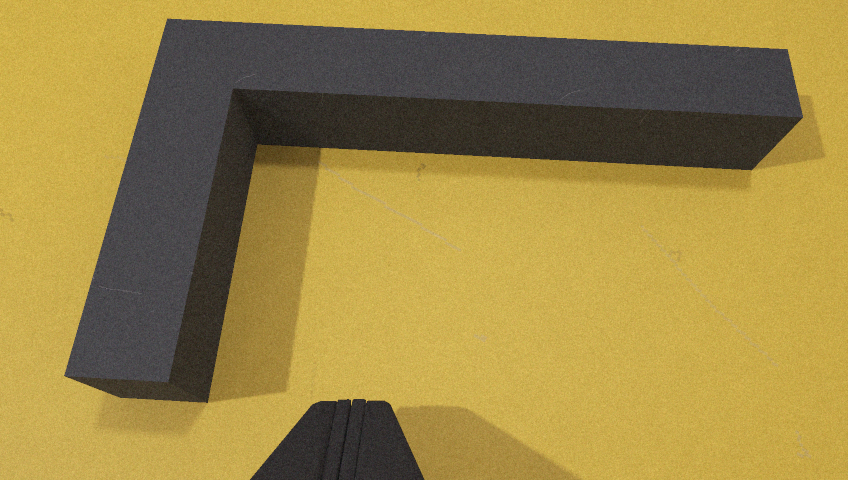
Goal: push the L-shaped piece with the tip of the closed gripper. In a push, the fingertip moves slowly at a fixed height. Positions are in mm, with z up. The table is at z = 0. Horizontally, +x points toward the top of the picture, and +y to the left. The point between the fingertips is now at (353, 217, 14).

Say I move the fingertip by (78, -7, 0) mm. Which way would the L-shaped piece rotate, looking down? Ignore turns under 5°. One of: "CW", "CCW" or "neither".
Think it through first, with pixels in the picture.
The push goes from (352, 412) to (403, 23).
In the picture, it goes mostly up.
The center of mass is at (386, 138). Projected to the push's height, it's at (385, 123).
The push's line passes through the center of mass.
Pushing up, through the center of mass, slides it with almost no turn.
Answer: neither

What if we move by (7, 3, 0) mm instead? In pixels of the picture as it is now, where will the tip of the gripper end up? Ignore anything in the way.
(338, 364)

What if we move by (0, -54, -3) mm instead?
(689, 418)

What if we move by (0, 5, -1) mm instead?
(320, 413)
